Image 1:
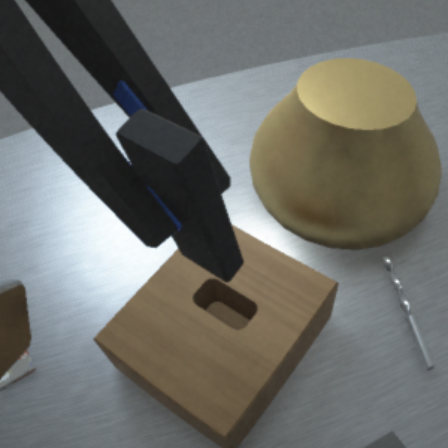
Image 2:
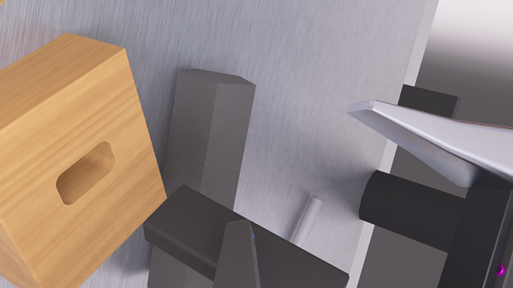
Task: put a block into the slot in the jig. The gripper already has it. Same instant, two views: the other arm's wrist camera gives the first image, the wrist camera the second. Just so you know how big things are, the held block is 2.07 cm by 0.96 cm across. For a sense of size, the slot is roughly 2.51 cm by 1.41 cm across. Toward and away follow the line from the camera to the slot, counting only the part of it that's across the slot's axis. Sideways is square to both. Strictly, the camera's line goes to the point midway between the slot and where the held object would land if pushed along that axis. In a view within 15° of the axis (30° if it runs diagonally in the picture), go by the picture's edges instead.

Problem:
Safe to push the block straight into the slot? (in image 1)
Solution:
Not yet. Tilt the block's rear end 7 degrees to the right and 7 degrees further from the camera, pivoting on its tip. Shift the block 1.6 mm further from the camera. Then guide it straight in.
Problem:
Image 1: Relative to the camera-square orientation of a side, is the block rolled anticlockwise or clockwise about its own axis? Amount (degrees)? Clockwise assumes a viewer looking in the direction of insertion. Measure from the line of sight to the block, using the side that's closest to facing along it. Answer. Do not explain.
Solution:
30 degrees anticlockwise
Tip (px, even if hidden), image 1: (212, 257)
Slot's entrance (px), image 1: (224, 303)
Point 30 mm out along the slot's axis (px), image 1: (217, 261)
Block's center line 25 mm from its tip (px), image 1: (194, 218)
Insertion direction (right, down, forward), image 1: [0.01, 0.64, 0.77]
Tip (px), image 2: (163, 210)
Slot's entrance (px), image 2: (87, 172)
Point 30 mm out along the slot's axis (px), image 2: (150, 201)
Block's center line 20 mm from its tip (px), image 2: (214, 239)
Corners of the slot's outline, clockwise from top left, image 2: (52, 180), (107, 137), (117, 165), (66, 209)
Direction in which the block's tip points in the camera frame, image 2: [-0.85, -0.40, 0.35]
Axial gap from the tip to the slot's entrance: 35.0 mm
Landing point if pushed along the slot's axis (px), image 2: (89, 176)
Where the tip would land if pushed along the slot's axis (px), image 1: (221, 307)
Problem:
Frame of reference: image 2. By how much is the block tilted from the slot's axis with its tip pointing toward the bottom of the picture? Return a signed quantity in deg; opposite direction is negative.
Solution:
-5
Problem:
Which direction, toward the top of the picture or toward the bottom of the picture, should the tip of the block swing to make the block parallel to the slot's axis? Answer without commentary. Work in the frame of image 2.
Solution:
Down
